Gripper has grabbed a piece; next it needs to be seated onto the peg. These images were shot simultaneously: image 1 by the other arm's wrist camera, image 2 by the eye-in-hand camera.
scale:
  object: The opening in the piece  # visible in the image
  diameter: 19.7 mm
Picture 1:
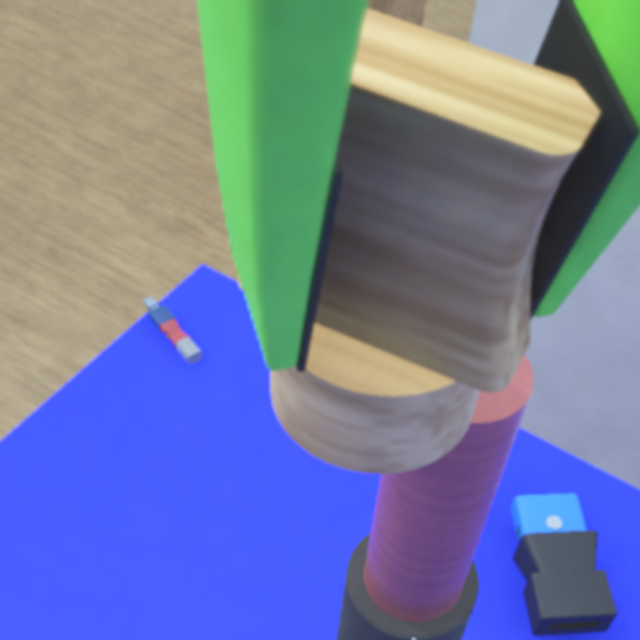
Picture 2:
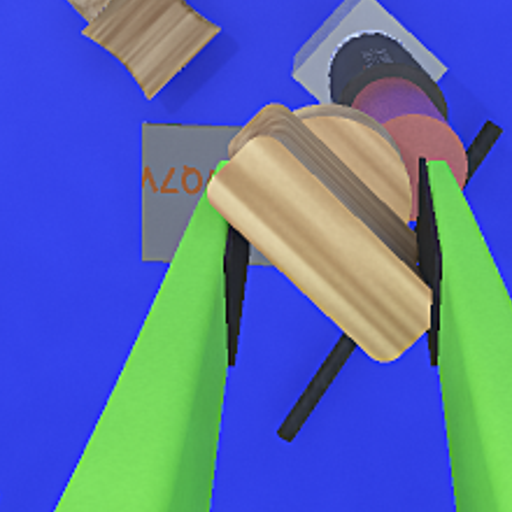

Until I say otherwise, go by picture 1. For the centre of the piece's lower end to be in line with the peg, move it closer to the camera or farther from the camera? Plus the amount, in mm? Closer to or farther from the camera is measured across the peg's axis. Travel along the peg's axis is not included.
Farther, 9 mm

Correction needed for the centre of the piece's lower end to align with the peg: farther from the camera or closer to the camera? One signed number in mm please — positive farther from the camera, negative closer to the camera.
9

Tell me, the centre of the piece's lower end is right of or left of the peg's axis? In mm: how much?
Left, 12 mm

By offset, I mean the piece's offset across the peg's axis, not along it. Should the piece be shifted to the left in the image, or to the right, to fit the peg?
It should be shifted to the right.

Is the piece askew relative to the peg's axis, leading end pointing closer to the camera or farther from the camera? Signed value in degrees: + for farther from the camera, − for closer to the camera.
0.6

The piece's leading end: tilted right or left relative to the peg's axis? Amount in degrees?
Right, 0.8°
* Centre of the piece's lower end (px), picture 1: (373, 391)
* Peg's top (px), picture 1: (467, 370)
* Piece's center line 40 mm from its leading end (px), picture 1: (406, 134)
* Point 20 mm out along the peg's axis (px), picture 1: (495, 263)
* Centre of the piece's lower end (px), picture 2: (327, 181)
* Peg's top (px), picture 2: (413, 168)
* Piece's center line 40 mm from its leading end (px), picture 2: (325, 237)
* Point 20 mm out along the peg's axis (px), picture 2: (423, 191)
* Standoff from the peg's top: 2 mm
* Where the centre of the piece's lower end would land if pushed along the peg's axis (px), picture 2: (327, 179)
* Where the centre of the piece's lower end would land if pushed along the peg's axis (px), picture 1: (371, 401)

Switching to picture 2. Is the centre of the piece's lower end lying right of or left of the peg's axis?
Left

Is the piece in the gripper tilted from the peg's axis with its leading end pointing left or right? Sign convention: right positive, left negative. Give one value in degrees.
1.0

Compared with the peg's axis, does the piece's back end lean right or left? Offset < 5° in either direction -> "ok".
ok
